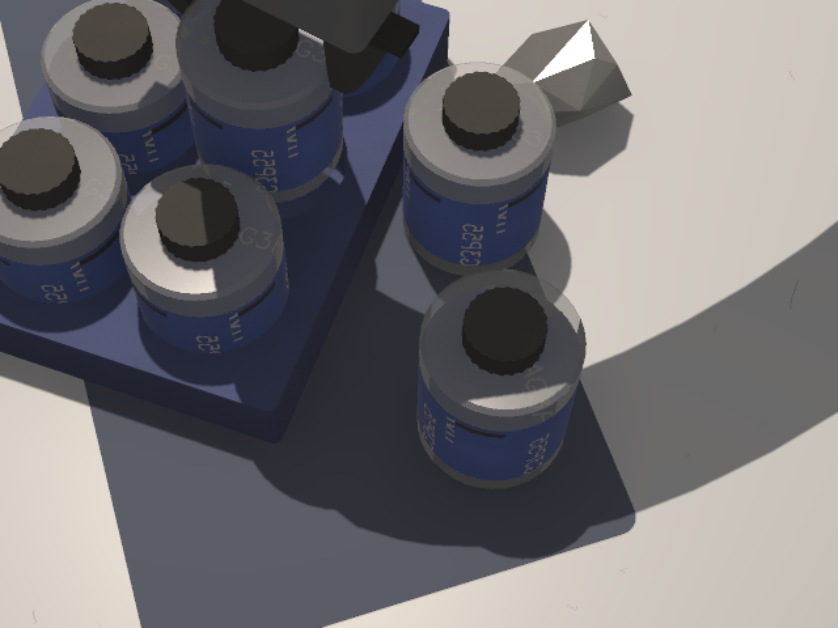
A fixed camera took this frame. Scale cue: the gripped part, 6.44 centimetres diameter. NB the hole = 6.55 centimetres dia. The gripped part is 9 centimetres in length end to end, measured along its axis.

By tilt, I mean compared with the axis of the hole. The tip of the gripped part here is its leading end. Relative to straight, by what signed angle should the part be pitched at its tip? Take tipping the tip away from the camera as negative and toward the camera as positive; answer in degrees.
+4°
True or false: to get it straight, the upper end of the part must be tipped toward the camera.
False
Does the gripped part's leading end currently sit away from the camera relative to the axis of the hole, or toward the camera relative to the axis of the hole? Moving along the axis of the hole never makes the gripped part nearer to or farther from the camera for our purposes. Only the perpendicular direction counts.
Toward
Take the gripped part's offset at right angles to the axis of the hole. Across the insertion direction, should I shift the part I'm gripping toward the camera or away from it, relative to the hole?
I should shift it away from the camera.
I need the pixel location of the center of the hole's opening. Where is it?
[275, 158]
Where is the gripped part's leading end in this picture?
[270, 141]
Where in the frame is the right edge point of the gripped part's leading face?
[338, 133]
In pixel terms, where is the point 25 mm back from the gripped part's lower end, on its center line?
[266, 110]
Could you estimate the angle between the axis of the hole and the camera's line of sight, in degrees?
35
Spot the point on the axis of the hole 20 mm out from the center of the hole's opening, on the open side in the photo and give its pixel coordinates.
[271, 132]
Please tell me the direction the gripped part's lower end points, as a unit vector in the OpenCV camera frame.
[-0.03, 0.41, 0.91]
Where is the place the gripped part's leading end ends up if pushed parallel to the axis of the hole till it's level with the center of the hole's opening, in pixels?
[272, 160]
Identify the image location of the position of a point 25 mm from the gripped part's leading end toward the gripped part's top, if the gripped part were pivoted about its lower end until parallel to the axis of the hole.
[265, 106]
